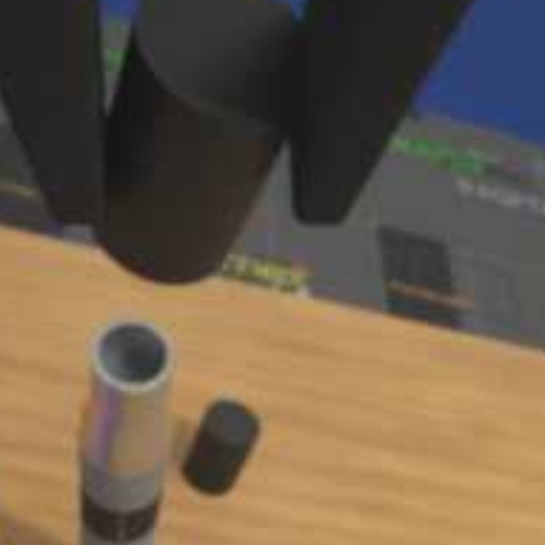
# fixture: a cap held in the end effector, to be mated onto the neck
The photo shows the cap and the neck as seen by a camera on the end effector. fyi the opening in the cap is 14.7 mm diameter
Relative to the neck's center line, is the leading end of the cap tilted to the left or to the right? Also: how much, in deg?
11° left

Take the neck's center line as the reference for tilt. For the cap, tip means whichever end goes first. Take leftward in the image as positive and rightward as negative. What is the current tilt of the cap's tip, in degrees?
11°

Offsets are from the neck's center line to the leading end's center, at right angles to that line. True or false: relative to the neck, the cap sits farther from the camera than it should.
False

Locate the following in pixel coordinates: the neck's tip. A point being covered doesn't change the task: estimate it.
[132, 353]

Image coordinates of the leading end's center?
[160, 220]

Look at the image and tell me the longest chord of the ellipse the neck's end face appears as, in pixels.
85

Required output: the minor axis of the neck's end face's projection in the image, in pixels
74

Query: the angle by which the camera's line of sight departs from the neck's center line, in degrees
33

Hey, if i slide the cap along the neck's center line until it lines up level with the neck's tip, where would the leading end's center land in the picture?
[140, 407]
